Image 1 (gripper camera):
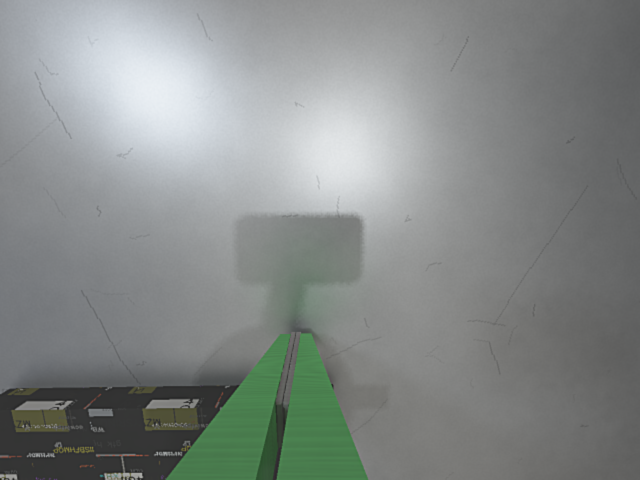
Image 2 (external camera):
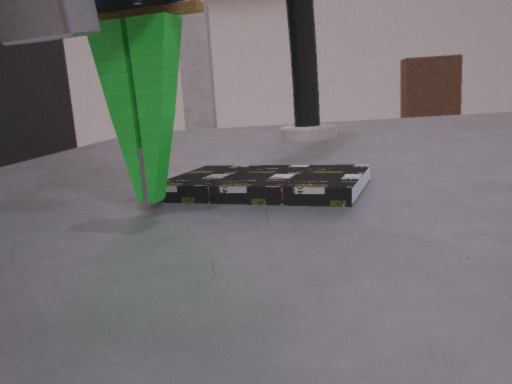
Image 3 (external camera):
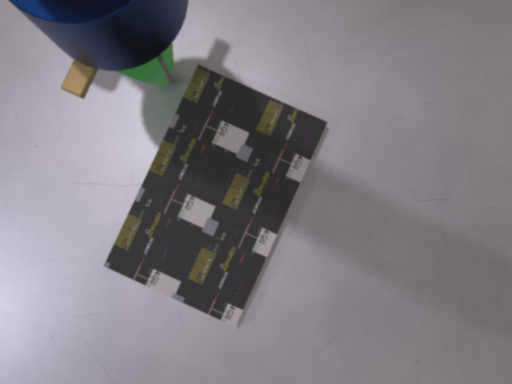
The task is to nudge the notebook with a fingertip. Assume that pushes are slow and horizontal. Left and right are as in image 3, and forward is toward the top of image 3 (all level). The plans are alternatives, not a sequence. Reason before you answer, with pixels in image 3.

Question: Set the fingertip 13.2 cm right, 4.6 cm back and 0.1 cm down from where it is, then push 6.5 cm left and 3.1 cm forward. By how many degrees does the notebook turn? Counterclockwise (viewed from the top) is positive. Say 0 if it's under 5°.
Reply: Center of mass: [217, 194]
Path: [358, 142] to [261, 96]
Looking along the push, its line passes 7.2 cm right of the center of mass.
Pushing on the right turns it counterclockwise.
Answer: 26

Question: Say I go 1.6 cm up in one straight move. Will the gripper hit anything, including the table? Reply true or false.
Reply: Path of the gripper's tip: [161, 74] to [157, 67]
Height above the table: 0.5 cm to 2.2 cm
Nothing is in the way.
Answer: false

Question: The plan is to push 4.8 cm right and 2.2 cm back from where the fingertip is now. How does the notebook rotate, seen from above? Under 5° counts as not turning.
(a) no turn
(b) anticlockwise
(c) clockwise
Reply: Center of mass: [217, 194]
Path: [161, 74] to [232, 106]
Looking along the push, its line passes 5.8 cm left of the center of mass.
Pushing on the left turns it clockwise.
Answer: c
